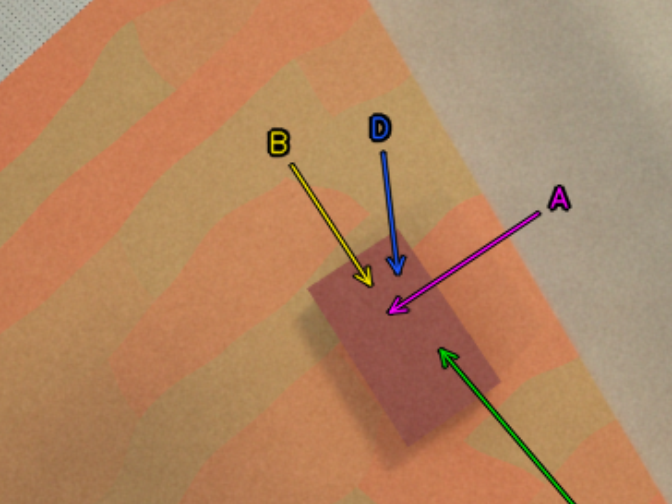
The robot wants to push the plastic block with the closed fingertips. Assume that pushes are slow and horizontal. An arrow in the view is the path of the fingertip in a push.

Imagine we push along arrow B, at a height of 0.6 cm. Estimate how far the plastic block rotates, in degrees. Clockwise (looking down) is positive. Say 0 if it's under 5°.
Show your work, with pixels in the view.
The push goes from (291, 165) to (369, 284).
In the view, it goes mostly down.
The center of mass is at (405, 336).
The push's line passes through the center of mass.
Pushing down, through the center of mass, slides it with almost no turn.
Answer: 0
